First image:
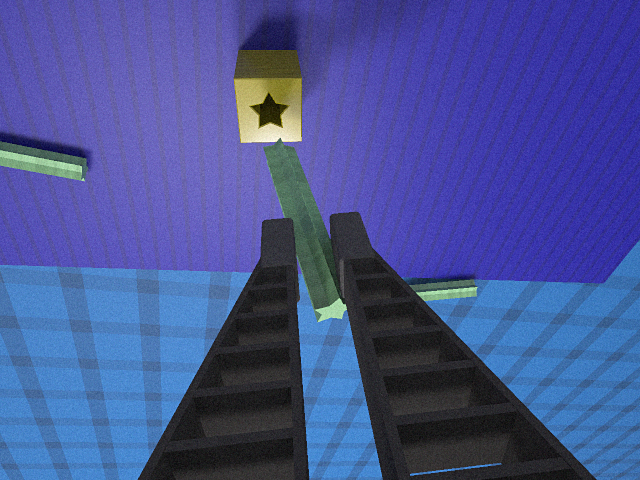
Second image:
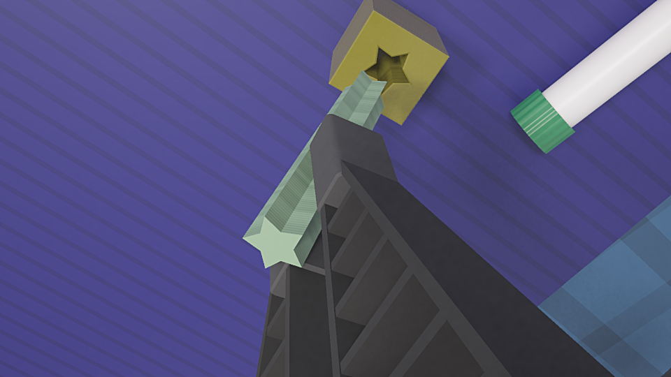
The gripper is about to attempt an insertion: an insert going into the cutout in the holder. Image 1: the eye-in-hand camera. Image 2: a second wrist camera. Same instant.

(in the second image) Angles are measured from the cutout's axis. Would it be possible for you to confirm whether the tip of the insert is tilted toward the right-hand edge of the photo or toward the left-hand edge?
It is tilted toward the right-hand edge.

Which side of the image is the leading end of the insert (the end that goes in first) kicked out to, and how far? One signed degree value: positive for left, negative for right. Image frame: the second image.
-15°

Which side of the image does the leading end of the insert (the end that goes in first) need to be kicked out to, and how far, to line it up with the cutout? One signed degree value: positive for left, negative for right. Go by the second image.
15°

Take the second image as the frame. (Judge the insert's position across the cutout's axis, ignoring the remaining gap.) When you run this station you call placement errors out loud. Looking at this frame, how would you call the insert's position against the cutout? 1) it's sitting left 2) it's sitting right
1

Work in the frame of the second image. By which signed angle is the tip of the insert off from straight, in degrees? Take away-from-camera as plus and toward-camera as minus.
-3°

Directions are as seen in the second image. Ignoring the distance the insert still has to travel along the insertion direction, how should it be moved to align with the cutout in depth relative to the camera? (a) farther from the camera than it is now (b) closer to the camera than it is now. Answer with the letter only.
a

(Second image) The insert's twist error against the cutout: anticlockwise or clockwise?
The twist error is clockwise.

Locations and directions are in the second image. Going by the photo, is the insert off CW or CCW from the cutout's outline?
It's off 9° CW.

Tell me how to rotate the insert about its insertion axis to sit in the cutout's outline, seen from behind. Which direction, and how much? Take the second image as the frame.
Counterclockwise, 9 degrees
